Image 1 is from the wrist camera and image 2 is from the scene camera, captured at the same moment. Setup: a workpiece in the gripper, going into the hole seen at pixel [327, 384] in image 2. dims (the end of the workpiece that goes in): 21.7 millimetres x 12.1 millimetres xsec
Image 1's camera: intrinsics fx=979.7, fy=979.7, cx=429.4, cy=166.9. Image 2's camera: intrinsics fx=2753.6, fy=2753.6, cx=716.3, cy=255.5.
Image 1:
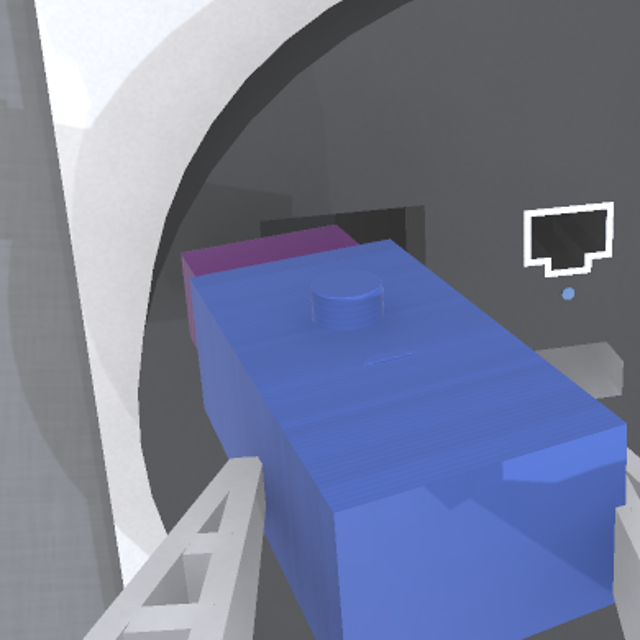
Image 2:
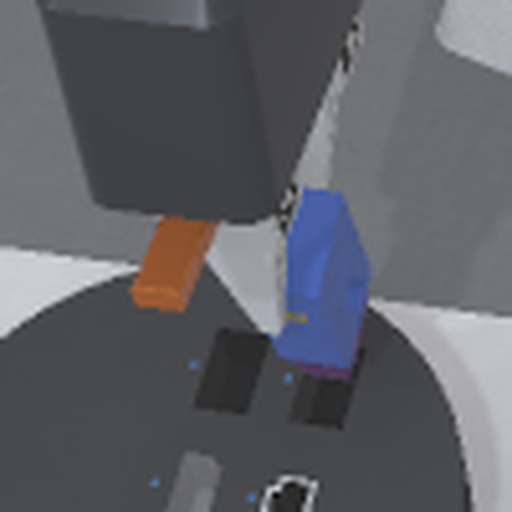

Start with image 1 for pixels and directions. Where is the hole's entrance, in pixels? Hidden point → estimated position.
(345, 257)

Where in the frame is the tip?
(262, 277)

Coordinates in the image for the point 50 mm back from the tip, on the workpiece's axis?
(406, 454)

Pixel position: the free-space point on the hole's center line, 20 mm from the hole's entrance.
(365, 320)

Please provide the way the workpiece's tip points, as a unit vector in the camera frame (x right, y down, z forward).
[-0.42, -0.23, 0.88]

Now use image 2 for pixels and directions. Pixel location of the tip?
(336, 337)

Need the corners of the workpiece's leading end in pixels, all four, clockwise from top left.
(323, 294), (368, 301), (350, 380), (304, 372)

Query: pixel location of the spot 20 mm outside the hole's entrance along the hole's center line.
(315, 340)

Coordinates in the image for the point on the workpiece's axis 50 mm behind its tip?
(304, 266)

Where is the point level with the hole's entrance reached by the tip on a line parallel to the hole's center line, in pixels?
(338, 343)

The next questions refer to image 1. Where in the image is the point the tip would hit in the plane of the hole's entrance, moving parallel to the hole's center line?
(261, 268)

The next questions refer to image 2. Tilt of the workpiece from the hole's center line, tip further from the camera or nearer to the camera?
further

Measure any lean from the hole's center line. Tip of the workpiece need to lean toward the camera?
Yes

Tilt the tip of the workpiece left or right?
Left

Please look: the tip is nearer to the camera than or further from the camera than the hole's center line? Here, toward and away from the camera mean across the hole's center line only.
further
